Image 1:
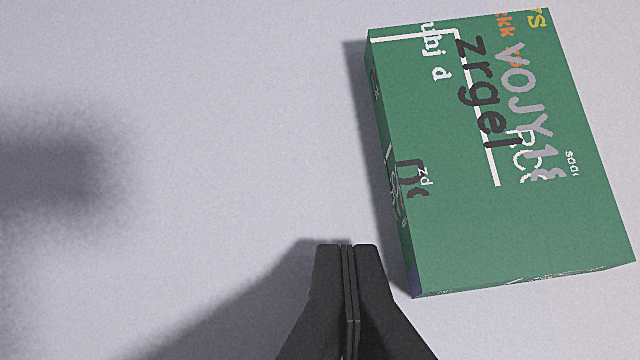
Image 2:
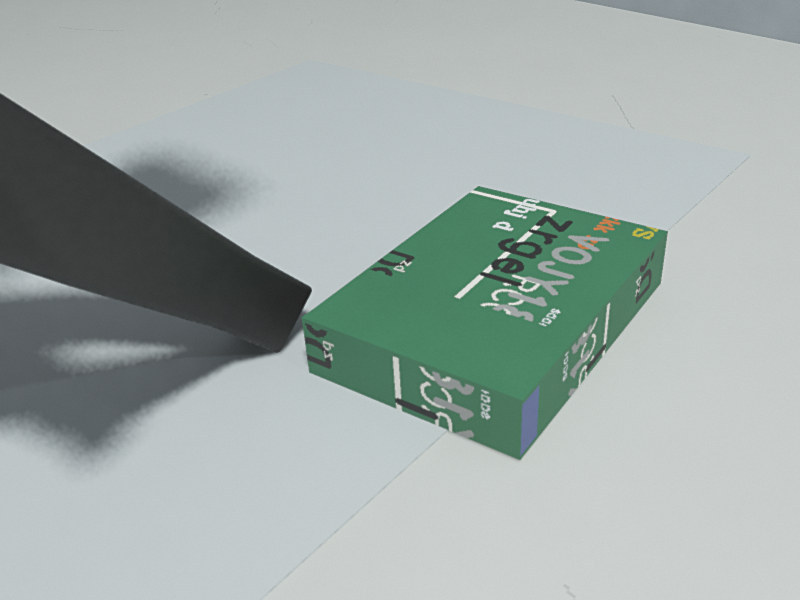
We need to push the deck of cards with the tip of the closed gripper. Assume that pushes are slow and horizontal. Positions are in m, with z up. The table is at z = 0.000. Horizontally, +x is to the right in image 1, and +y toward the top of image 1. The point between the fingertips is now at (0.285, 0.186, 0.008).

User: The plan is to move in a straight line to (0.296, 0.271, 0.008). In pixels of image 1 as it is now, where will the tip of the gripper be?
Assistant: (372, 32)

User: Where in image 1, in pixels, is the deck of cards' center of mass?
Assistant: (482, 146)

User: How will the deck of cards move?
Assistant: It slides, and turns clockwise by about 10° (seen from above).

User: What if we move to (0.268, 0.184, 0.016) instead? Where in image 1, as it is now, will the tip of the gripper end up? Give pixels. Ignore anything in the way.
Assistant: (288, 273)

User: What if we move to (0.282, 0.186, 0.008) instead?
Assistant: (338, 272)

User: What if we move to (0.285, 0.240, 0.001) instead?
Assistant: (342, 119)

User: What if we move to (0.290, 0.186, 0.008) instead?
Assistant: (362, 272)

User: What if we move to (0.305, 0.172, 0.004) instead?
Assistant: (413, 318)

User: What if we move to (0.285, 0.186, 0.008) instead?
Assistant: (345, 273)
